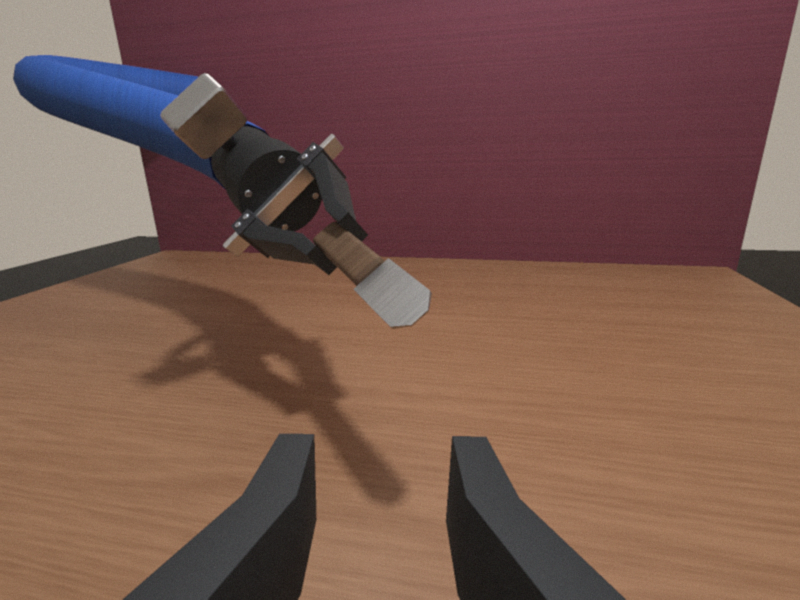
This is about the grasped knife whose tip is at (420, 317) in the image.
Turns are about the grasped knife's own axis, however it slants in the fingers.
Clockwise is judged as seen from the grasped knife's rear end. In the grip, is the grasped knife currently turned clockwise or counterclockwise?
counterclockwise

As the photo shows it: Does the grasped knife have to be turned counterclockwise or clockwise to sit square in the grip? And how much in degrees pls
counterclockwise, 6°

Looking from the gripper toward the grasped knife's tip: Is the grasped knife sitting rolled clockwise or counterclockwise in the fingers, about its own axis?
counterclockwise
